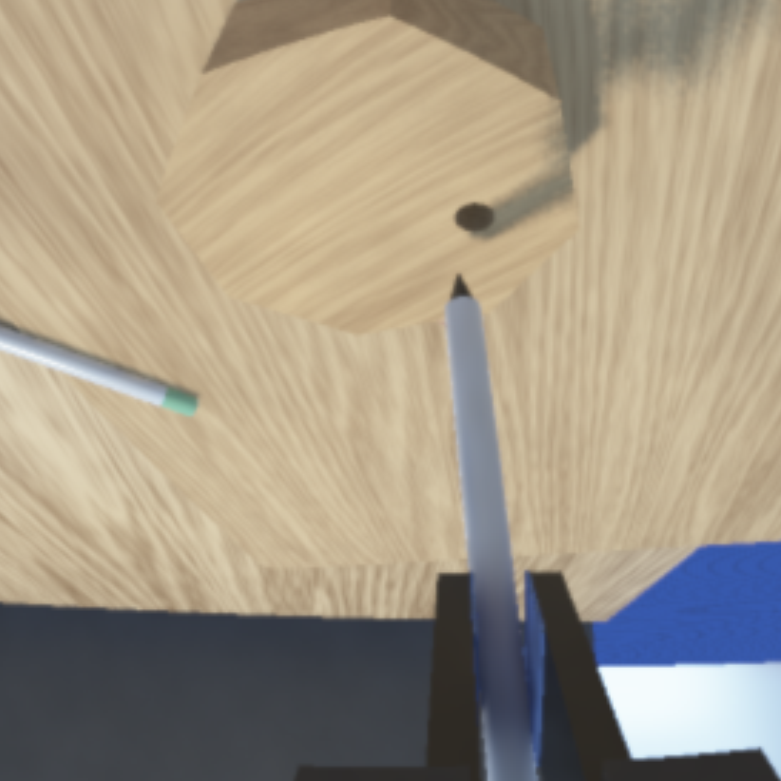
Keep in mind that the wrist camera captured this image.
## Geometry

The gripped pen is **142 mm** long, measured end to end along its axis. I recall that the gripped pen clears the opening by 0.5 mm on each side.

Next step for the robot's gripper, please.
Tilt the gripped pen's rear end 4 degrees to the left, pivoting on its leading end. Shift the gripped pen 3.9 mm to the right and 8.0 mm toward the viewer. Then push it straight in.
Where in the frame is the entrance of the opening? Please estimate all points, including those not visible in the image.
(474, 217)
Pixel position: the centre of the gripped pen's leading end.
(458, 275)
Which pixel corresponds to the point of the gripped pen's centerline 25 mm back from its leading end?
(469, 365)
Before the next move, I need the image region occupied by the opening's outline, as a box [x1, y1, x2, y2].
[454, 202, 495, 231]
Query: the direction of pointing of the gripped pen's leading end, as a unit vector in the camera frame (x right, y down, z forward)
[-0.08, -0.93, 0.37]
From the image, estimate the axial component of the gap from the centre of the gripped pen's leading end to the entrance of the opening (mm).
9.8
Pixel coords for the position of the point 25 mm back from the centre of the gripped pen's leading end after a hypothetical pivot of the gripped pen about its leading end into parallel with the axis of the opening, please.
(461, 367)
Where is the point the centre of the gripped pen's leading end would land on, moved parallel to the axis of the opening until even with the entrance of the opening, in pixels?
(457, 243)
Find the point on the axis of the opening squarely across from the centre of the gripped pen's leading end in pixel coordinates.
(476, 248)
